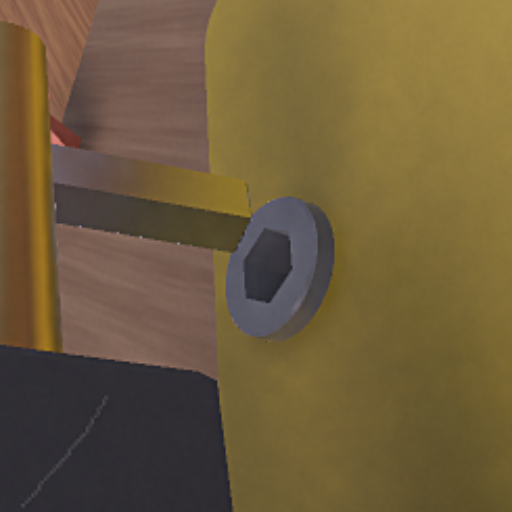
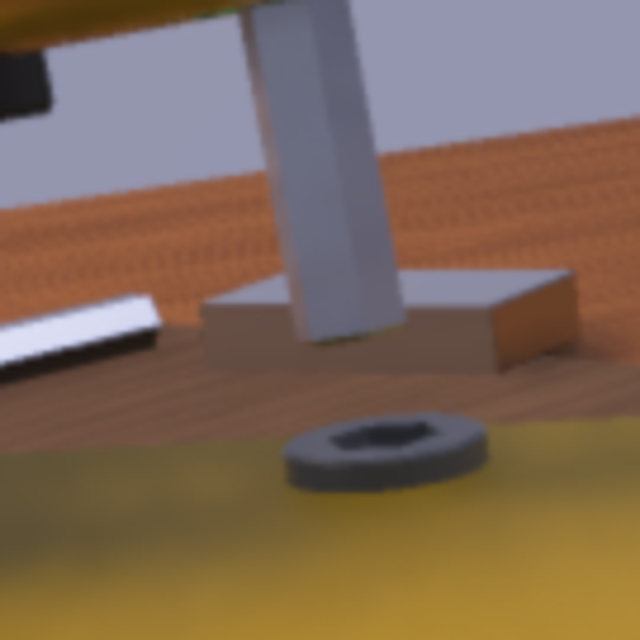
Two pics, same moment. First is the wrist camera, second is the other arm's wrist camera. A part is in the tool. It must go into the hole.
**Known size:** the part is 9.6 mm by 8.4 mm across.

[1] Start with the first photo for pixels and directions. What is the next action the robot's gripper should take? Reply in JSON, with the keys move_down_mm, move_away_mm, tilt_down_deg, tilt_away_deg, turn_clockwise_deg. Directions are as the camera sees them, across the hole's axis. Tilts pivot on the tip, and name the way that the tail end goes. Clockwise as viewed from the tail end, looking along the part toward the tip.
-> {"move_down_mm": 4.2, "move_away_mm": 5.7, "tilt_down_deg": -7, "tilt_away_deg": -1, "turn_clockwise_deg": 0}
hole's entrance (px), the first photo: (267, 264)
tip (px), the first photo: (232, 216)
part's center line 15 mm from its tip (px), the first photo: (115, 195)
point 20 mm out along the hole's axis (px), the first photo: (126, 220)
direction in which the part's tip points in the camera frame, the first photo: [0.94, 0.17, 0.29]
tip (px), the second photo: (353, 337)
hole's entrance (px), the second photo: (384, 436)
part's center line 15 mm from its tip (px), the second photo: (321, 161)
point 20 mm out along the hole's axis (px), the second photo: (358, 208)
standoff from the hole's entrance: 1.02 cm
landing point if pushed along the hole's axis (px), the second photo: (366, 455)
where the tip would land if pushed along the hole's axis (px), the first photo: (304, 239)
